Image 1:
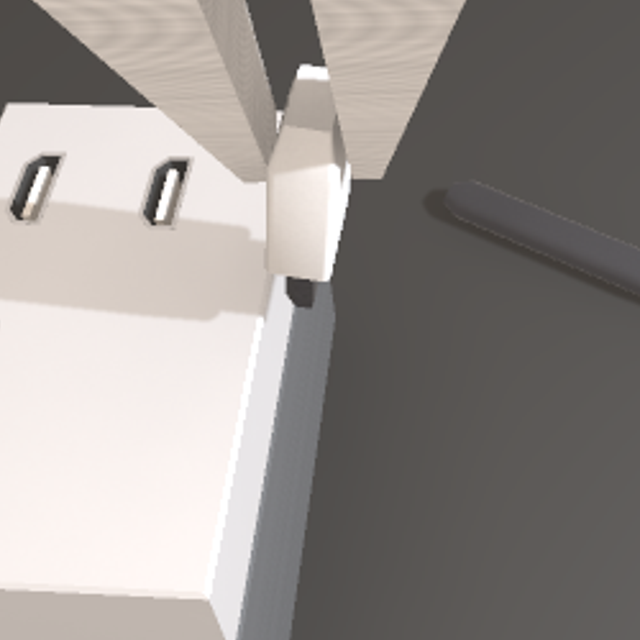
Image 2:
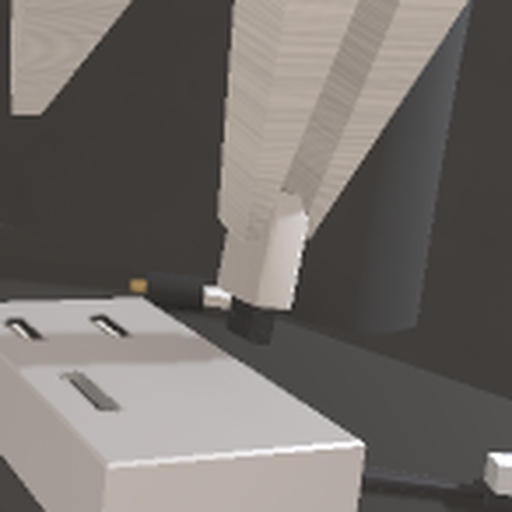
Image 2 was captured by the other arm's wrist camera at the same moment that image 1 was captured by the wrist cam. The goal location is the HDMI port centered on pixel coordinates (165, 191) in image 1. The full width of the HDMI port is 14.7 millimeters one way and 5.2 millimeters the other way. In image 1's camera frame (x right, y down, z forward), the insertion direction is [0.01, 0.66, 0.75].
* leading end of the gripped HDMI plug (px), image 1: (306, 272)
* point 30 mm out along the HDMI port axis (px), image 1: (125, 55)
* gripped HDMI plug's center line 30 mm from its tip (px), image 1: (313, 128)
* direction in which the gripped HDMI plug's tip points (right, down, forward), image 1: [-0.12, 0.69, 0.72]
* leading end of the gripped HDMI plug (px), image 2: (244, 336)
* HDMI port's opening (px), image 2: (108, 325)
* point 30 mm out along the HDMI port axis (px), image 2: (119, 205)
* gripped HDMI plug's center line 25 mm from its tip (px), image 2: (265, 232)
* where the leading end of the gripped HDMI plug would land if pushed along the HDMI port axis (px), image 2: (243, 346)
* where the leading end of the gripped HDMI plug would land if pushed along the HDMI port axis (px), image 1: (307, 282)

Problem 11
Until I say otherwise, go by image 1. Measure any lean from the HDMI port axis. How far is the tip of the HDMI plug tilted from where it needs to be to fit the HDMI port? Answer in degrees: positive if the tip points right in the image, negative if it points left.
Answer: -8°

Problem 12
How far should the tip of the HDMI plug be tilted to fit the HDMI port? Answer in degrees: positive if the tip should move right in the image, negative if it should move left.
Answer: +8°

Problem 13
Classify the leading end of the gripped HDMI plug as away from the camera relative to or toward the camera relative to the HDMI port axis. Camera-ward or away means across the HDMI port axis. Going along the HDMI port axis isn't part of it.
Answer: toward

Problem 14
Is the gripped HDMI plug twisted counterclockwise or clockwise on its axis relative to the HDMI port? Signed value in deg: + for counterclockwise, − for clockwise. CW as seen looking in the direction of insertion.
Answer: -3

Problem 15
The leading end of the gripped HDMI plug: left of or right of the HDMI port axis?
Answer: right

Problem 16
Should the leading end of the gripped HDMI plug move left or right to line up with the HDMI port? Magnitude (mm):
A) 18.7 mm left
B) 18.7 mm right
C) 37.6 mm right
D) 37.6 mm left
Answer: A

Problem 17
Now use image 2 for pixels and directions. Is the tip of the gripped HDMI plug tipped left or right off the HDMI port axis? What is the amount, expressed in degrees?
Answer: left, 5°
